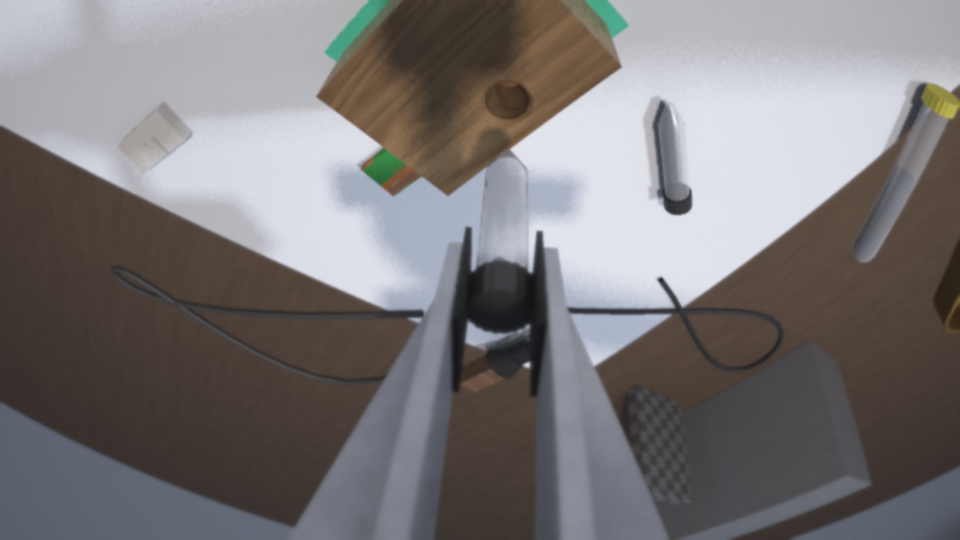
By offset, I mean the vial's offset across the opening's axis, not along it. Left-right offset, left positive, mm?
-0.9 mm

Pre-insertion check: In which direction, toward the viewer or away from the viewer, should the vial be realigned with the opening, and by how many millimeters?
Away from the viewer, 3.1 mm

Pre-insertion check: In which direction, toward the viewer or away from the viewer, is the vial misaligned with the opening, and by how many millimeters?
Toward the viewer, 3.1 mm

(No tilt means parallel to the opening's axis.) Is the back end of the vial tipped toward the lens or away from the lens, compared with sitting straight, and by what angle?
Toward the lens, 2°

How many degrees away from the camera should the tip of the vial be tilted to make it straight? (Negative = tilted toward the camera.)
-2°
